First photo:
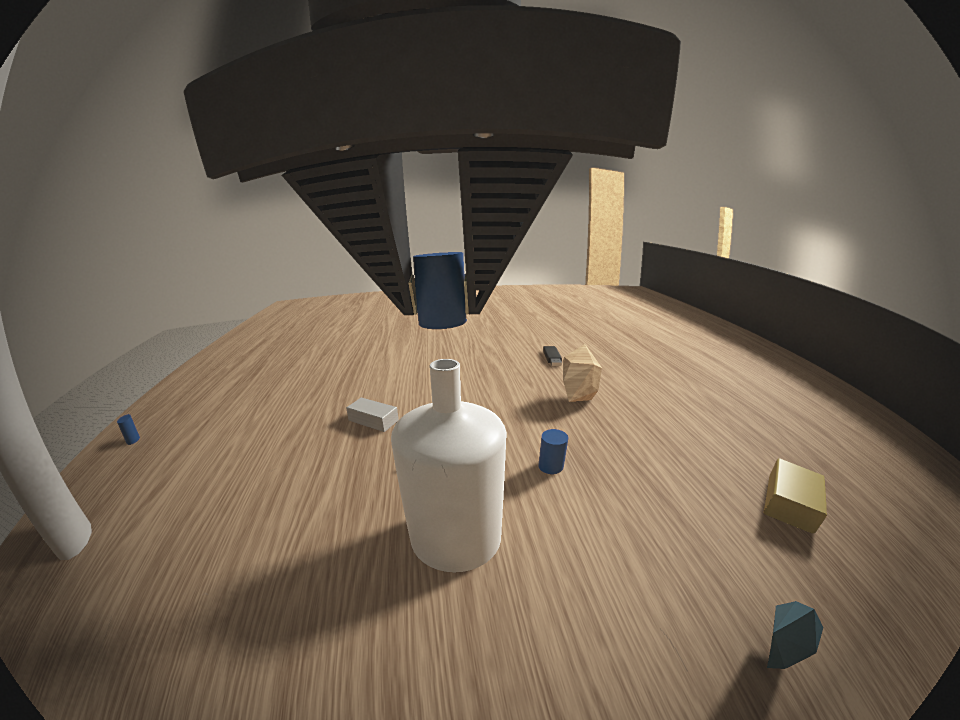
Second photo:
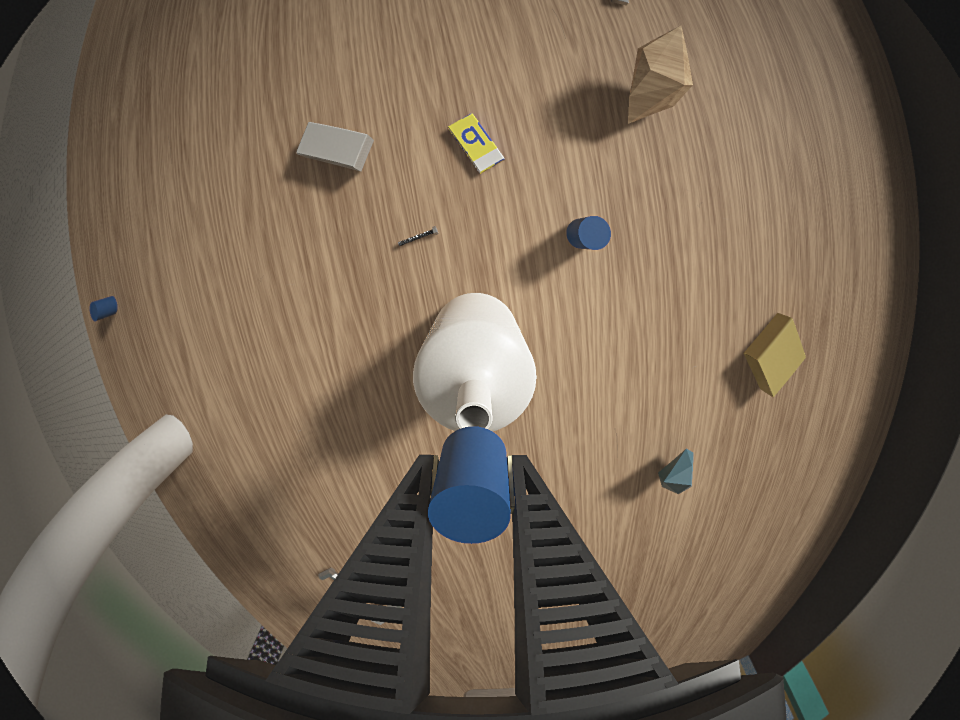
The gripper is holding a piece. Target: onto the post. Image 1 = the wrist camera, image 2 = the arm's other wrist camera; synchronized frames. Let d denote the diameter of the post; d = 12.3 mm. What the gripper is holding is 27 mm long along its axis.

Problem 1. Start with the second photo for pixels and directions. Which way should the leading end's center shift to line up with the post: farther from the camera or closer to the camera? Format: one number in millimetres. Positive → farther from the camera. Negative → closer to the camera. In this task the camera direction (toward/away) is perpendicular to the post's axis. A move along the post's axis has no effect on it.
-2

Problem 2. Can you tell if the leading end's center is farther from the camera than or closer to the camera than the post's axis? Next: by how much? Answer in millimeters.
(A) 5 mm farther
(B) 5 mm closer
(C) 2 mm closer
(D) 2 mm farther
D

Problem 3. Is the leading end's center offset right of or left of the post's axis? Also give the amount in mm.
0 mm

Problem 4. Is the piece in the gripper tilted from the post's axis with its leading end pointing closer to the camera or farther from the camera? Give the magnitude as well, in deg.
1° farther

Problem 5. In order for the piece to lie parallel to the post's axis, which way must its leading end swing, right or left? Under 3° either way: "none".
none

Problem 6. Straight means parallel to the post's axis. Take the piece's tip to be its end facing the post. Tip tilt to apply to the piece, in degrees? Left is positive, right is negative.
+2°
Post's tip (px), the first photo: (444, 364)
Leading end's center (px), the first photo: (442, 322)
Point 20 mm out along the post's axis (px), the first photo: (442, 316)
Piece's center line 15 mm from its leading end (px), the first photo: (440, 284)
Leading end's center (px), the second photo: (474, 453)
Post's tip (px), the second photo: (473, 419)
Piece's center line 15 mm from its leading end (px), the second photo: (471, 485)
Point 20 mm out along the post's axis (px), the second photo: (473, 453)
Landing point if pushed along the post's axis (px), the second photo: (474, 423)
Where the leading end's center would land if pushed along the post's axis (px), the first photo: (444, 365)

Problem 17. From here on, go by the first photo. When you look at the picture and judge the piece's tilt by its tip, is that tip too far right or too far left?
The tip is too far right.
